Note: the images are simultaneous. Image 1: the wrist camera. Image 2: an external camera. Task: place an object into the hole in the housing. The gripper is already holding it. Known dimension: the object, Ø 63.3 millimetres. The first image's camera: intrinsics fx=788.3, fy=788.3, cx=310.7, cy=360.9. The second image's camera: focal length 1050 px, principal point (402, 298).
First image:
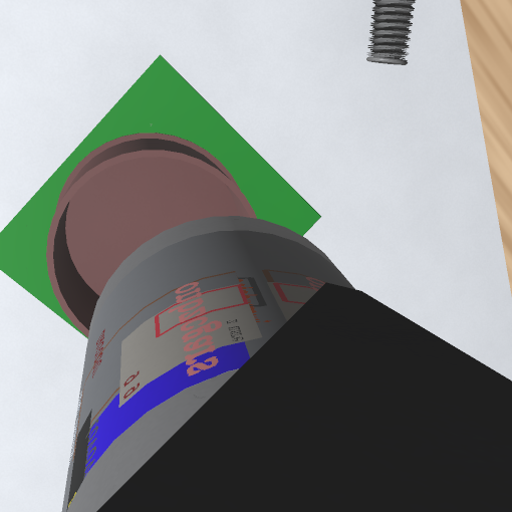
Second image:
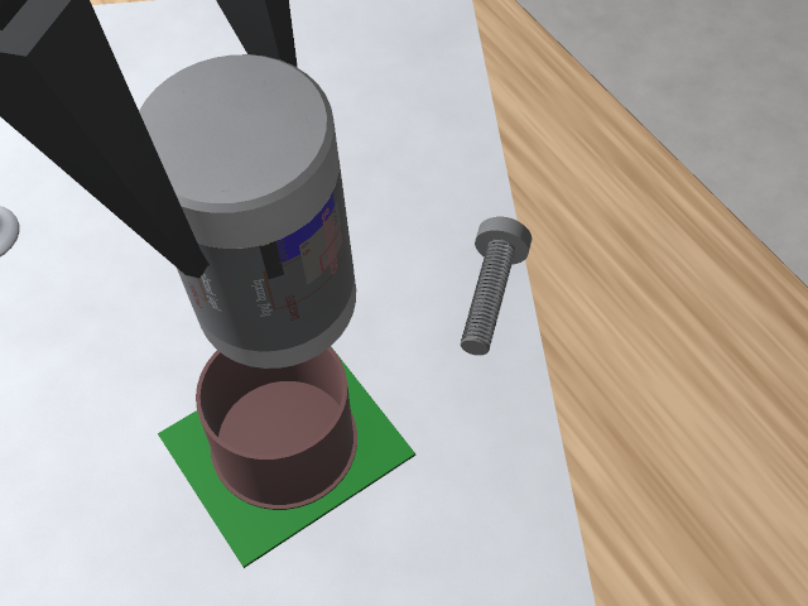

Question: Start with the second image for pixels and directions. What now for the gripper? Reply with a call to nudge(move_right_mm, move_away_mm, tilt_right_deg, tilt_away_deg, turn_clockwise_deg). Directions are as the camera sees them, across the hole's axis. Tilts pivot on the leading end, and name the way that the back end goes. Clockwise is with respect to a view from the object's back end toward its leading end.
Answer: nudge(-10.7, 8.4, 2, 3, 0)
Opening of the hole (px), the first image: (158, 260)
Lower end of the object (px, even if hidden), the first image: (228, 347)
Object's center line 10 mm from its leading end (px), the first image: (232, 363)
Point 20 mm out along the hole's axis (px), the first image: (161, 274)
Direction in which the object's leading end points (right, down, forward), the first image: [-0.20, -0.38, 0.90]
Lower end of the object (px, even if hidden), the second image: (277, 299)
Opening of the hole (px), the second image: (271, 390)
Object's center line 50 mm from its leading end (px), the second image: (258, 227)
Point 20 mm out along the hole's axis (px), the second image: (266, 368)
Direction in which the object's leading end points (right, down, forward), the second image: [0.03, 0.51, 0.86]
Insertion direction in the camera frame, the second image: [0.01, 0.55, 0.83]
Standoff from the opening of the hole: 8.4 cm
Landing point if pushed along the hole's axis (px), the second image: (297, 400)
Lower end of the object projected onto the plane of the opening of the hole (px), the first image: (199, 268)
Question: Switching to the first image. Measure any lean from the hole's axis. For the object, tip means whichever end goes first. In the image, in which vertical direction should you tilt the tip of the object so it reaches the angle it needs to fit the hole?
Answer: Down
